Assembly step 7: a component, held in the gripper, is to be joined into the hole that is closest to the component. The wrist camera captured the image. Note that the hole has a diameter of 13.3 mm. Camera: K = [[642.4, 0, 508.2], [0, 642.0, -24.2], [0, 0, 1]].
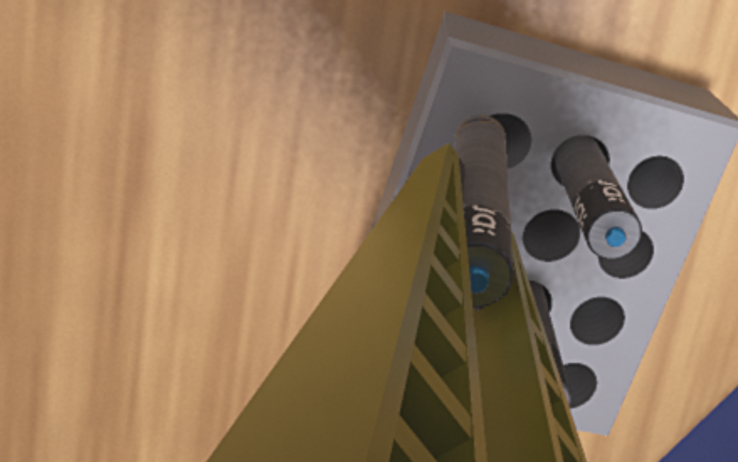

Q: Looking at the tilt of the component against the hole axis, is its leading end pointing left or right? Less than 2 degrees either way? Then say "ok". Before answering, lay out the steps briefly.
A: Leading end at (480, 137)
30 mm back along its center line: (477, 219)
If it were straight, that would be at (496, 222)
The difference has a component of 17.2 px left
At about 6.19 px/mm, that's 17.2 / 6.19 = 2.8 mm
Its rear end leans asin(2.8 / 30) = 5° that way, so its leading end points right
Answer: right
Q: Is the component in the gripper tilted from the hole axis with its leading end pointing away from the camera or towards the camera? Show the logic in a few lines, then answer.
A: Leading end at (480, 137)
30 mm back along its center line: (477, 219)
If it were straight, that would be at (496, 222)
The difference has a component of 6.8 px towards the camera
At about 5.42 px/mm, that's 6.8 / 5.42 = 1.3 mm
Its rear end leans asin(1.3 / 30) = 2° that way, so its leading end points away from the camera
Answer: away
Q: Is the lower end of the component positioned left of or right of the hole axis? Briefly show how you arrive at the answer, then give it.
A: Leading end at (480, 137), hole at (501, 141)
Gap along the axis ≈ 2.5 mm
Pushed straight in, it lands at (479, 132)
Its miss has a component of 19.4 px left
Scale that way ≈ 4.72 px/mm
Offset = 19.4 / 4.72 = 4.1 mm
Answer: left
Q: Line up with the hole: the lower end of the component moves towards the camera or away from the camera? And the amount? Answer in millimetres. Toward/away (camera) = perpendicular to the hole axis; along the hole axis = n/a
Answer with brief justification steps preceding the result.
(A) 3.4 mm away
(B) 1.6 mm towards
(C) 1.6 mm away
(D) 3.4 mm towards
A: Leading end at (480, 137), hole at (501, 141)
Gap along the axis ≈ 2.5 mm
Pushed straight in, it lands at (479, 132)
Its miss has a component of 14.6 px towards the camera
Scale that way ≈ 4.29 px/mm
Offset = 14.6 / 4.29 = 3.4 mm
Answer: A
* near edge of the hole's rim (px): (495, 114)
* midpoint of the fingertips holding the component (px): (468, 196)
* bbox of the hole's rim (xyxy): [470, 113, 531, 170]
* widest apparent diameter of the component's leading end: 48 px
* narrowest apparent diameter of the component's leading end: 45 px
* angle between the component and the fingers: 0 degrees
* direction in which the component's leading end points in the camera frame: [-0.03, -0.20, 0.98]
